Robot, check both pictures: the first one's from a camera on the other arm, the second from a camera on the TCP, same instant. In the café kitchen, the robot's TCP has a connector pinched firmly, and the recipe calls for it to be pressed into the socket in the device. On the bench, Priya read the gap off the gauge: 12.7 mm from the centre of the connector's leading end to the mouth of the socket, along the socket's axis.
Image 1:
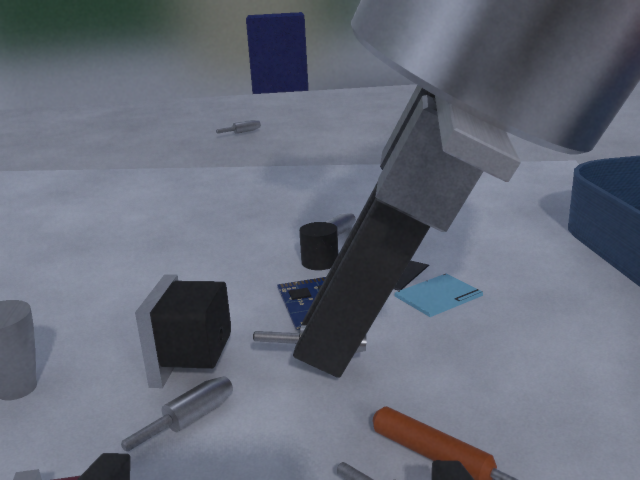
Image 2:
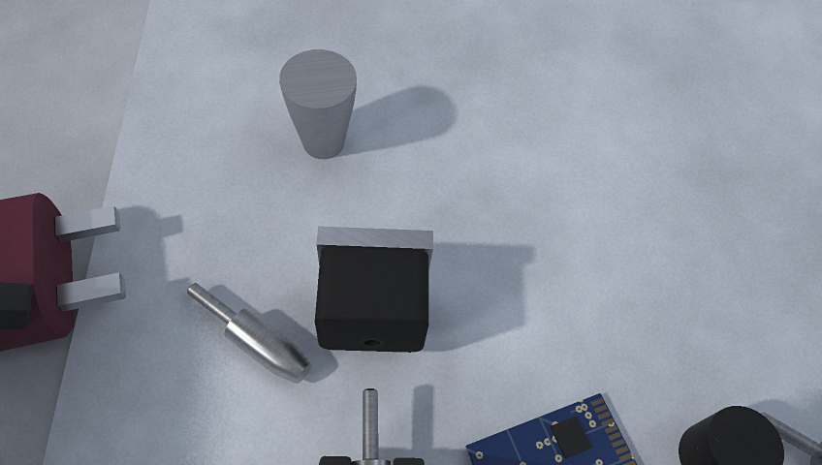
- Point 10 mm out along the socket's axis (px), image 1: [246, 335]
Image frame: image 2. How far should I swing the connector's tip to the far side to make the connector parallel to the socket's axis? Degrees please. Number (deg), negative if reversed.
+3.6
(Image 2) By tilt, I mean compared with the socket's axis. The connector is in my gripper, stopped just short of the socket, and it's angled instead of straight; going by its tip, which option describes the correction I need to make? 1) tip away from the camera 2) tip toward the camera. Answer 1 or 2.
1
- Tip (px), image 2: [370, 389]
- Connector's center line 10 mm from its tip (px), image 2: [370, 429]
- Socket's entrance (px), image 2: [372, 342]
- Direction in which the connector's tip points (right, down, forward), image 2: [-0.03, -0.91, 0.42]
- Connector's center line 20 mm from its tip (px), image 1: [306, 338]
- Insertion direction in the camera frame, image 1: [-0.99, -0.01, 0.14]
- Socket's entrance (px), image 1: [221, 334]
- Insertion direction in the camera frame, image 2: [0.01, -0.88, 0.48]
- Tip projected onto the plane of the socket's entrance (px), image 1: [221, 335]
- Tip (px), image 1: [253, 336]
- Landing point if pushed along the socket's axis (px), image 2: [372, 343]
